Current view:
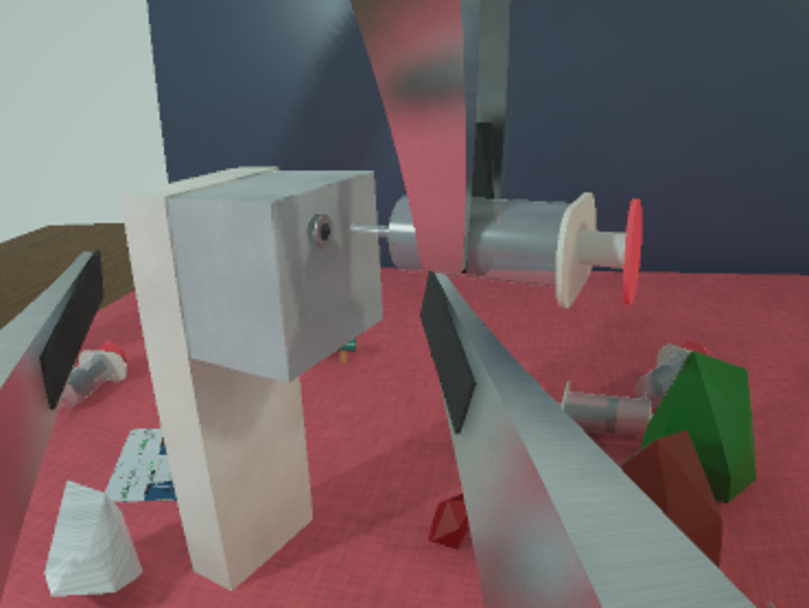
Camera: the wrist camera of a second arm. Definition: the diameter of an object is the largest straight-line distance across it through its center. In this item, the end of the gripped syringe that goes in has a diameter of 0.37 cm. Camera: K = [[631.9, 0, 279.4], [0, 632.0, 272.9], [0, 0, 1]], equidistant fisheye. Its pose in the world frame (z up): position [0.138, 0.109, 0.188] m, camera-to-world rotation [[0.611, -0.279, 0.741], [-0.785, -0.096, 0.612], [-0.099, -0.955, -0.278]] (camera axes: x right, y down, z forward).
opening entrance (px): (325, 231)
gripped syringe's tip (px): (351, 229)
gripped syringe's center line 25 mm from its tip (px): (423, 234)
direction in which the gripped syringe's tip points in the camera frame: [-0.79, -0.10, 0.61]
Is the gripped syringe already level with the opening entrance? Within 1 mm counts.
no
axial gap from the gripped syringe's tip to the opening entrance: 8.0 mm
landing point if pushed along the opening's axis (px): (330, 227)
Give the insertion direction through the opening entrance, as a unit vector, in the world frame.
[0.00, 1.00, 0.00]
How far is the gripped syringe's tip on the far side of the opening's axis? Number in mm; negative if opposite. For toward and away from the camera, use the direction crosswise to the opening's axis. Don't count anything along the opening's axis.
+2.8
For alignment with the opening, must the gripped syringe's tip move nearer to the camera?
yes
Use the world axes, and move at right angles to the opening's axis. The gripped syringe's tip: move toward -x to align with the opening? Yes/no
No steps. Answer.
yes
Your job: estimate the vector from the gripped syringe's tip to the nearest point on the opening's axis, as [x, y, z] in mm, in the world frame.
[-3.0, 0.0, -0.5]
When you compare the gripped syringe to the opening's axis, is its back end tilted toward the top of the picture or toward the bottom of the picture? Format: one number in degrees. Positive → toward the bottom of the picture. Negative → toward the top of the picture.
0.0
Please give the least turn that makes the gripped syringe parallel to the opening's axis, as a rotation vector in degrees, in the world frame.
[0, 0, 0]
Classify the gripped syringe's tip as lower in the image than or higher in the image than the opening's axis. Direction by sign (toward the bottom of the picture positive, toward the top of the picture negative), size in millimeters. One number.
-1.3
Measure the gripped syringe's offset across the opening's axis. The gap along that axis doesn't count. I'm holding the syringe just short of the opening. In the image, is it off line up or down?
up
